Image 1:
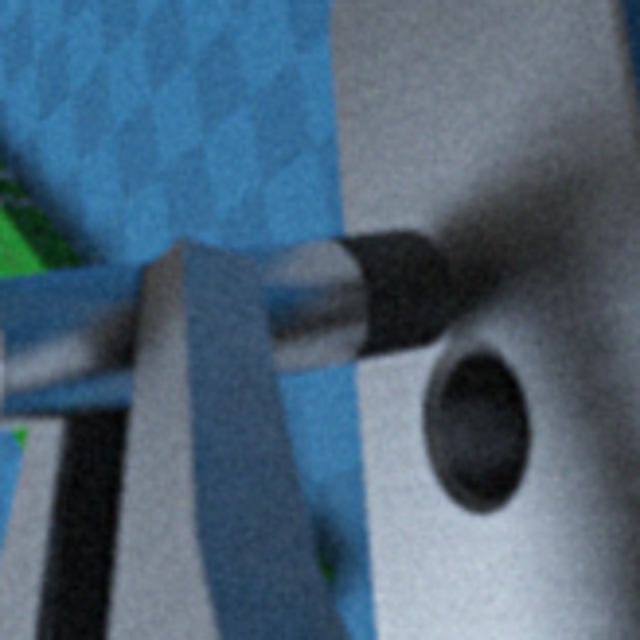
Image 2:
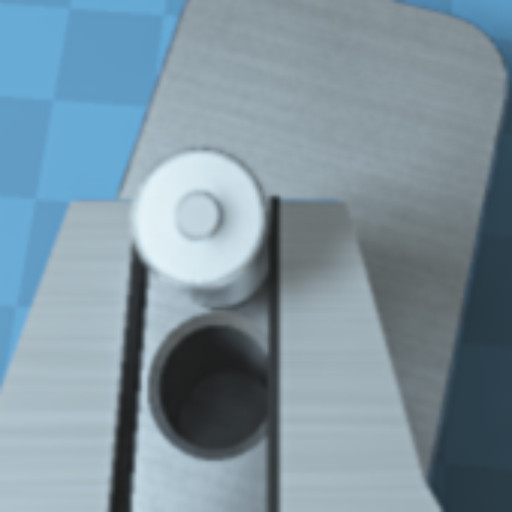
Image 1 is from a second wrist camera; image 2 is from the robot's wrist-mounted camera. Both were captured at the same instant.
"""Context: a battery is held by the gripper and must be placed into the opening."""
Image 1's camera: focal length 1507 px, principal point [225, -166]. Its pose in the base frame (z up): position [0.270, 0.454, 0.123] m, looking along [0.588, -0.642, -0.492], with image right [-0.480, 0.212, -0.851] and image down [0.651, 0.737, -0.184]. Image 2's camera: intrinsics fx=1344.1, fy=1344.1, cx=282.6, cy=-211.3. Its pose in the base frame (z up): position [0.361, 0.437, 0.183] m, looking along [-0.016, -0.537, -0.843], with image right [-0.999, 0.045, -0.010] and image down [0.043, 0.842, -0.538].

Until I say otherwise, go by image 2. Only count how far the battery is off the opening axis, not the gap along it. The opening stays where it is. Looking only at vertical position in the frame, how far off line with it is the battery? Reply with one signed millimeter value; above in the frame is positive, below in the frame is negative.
+12.0 mm

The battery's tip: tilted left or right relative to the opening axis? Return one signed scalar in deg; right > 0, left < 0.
-1

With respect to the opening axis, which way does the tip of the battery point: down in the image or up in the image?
Up
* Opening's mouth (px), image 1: [474, 425]
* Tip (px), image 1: [415, 287]
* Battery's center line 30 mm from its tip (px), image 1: [130, 332]
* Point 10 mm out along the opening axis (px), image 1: [379, 426]
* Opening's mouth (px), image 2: [216, 384]
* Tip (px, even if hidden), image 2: [222, 258]
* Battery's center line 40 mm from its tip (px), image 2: [201, 221]
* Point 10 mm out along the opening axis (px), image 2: [210, 367]
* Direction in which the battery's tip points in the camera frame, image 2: [0.00, 0.39, 0.92]
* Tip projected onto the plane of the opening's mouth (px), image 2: [223, 264]
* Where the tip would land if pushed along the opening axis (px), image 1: [438, 288]

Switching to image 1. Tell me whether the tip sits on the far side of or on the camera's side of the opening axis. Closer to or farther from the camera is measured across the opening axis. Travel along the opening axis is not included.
Far side

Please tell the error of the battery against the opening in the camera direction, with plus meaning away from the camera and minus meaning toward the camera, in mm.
+4.2 mm
